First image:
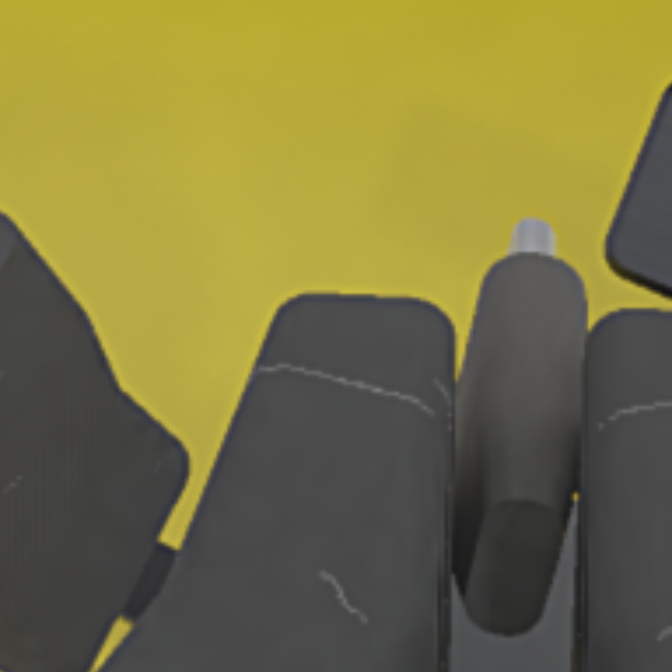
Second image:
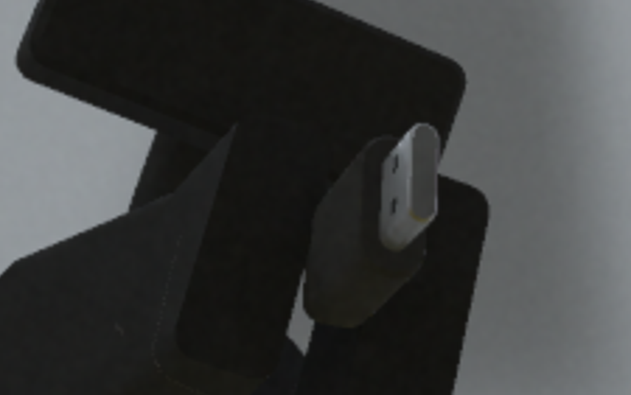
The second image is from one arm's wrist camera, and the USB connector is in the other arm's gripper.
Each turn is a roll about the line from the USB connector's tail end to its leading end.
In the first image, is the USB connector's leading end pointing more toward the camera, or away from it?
Away
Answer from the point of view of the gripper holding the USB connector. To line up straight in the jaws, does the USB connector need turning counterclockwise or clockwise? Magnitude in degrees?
11 deg counterclockwise
